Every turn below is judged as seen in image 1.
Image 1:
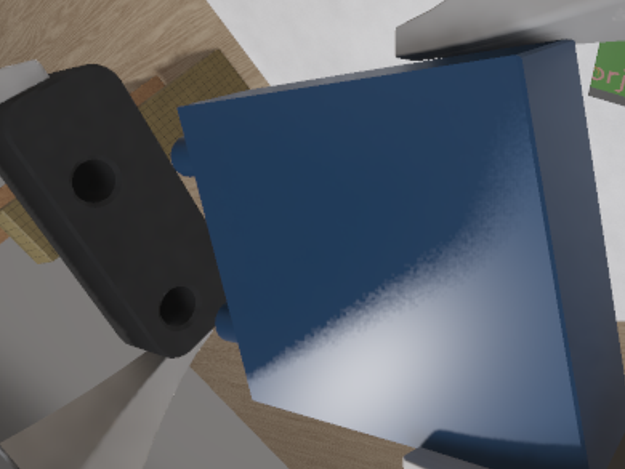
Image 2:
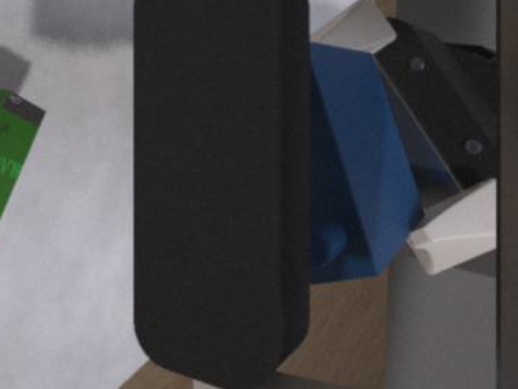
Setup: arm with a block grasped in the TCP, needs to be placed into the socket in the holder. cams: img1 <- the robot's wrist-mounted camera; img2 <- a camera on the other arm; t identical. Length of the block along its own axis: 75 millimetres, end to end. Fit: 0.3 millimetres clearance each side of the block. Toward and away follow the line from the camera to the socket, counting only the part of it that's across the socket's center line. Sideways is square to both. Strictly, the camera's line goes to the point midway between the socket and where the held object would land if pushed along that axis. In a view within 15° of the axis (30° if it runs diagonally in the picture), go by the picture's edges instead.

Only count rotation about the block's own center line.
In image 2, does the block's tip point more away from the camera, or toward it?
toward
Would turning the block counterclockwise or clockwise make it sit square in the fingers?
clockwise
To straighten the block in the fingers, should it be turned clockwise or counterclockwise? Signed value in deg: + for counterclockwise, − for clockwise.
-15
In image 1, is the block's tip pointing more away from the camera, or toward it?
away
